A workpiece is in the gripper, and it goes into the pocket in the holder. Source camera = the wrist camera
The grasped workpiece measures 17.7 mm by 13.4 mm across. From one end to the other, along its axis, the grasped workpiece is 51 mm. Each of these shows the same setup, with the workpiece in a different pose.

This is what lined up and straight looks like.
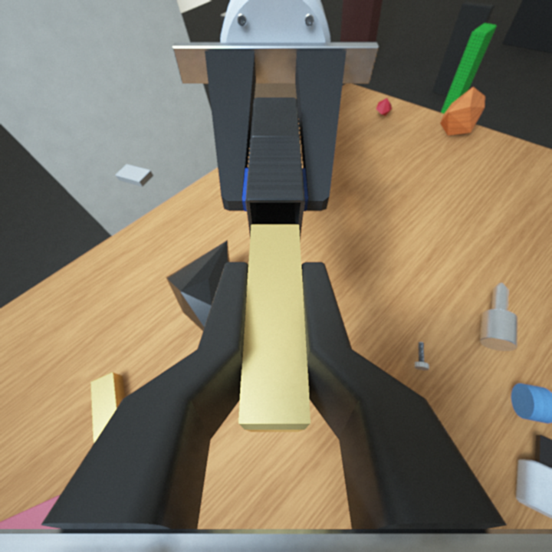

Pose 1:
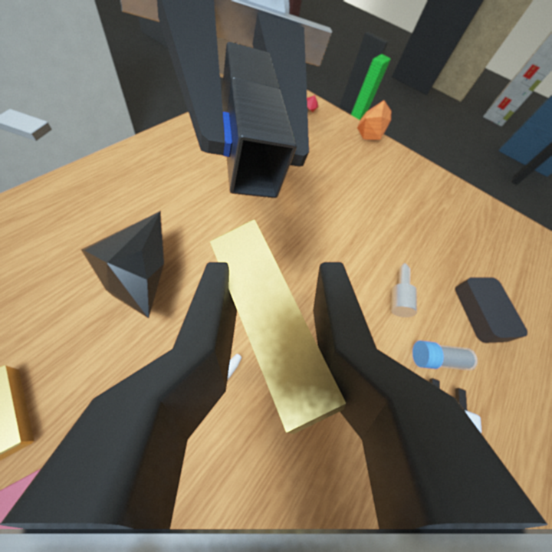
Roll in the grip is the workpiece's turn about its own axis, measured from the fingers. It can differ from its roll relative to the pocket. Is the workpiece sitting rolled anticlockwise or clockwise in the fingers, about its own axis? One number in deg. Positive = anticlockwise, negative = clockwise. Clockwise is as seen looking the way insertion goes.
+11.0

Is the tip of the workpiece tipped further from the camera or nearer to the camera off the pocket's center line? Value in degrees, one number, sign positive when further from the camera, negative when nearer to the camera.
-5.0

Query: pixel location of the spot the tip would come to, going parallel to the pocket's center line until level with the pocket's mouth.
(235, 191)

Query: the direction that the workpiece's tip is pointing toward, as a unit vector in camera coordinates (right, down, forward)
[-0.41, -0.83, 0.37]

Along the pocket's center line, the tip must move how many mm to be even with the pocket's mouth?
21.5 mm

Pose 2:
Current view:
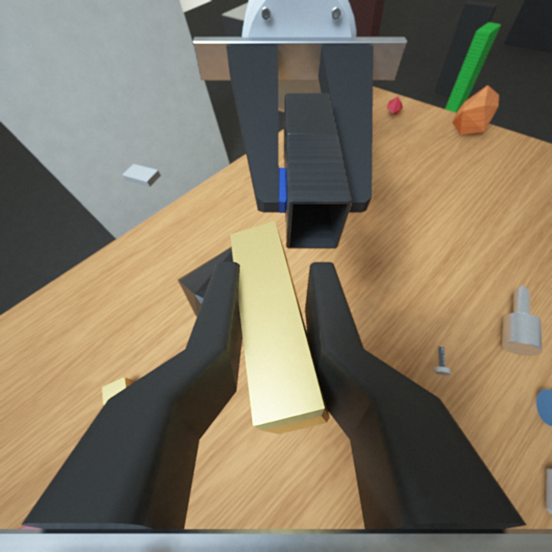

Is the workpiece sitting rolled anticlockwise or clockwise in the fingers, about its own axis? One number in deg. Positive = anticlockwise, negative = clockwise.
+13.0

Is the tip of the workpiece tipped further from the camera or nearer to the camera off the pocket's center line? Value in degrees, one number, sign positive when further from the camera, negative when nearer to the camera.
+3.2

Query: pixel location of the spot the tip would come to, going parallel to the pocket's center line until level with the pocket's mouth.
(260, 237)

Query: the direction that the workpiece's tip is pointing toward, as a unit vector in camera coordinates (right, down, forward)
[-0.18, -0.80, 0.57]

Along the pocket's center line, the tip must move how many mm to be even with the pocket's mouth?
2.9 mm

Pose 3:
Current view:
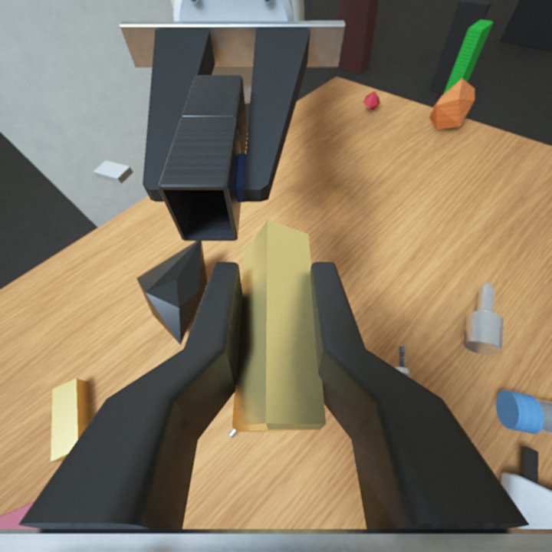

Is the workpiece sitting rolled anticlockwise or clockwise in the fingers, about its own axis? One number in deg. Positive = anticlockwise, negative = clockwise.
-27.7

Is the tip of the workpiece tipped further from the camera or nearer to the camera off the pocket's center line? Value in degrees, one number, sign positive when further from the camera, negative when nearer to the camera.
-0.1

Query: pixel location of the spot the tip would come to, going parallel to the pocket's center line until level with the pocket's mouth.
(274, 240)

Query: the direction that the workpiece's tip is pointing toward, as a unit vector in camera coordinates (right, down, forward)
[-0.01, -0.86, 0.52]

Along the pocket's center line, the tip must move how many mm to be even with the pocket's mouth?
0.6 mm
